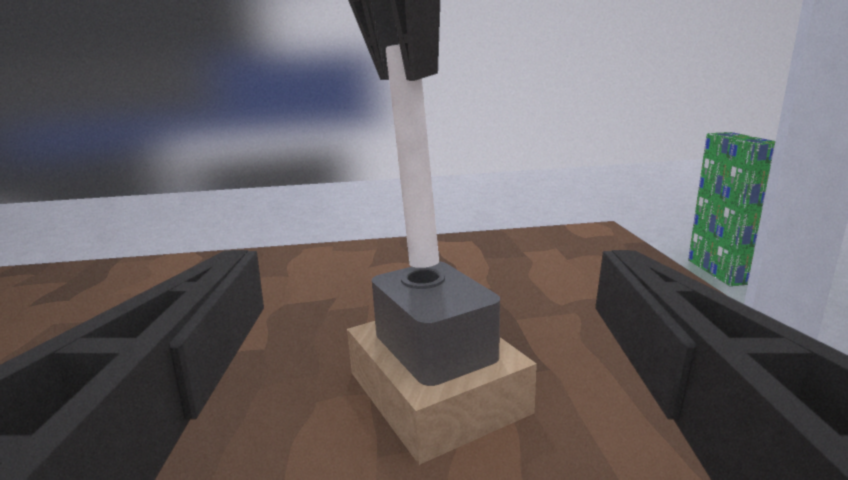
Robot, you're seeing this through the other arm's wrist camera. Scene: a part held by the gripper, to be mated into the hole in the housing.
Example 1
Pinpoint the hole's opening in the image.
(422, 276)

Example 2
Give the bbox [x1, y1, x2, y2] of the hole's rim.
[407, 270, 438, 283]

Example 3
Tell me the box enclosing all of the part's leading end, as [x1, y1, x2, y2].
[409, 258, 439, 267]

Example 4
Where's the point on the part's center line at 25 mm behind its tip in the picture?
(419, 212)

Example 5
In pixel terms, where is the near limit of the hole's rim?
(423, 283)

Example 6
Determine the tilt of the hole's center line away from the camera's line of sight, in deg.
66

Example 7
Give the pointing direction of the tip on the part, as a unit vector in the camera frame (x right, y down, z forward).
[0.10, 0.96, 0.27]

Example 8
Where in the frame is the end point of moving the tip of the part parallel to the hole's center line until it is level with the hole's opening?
(424, 271)

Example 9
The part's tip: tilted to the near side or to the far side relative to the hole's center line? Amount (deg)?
5° to the near side

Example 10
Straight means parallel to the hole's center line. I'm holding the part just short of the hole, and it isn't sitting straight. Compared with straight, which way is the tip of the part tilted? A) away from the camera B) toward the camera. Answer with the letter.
B

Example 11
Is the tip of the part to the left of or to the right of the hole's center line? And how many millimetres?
1.0 mm right

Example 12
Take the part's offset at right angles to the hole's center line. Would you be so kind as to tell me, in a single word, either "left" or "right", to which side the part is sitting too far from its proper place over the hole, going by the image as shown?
right

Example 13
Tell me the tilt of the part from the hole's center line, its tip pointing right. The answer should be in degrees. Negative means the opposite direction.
3

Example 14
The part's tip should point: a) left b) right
a

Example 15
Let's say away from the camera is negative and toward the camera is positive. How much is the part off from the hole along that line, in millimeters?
-6.2 mm

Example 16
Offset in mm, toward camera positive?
-6.2 mm
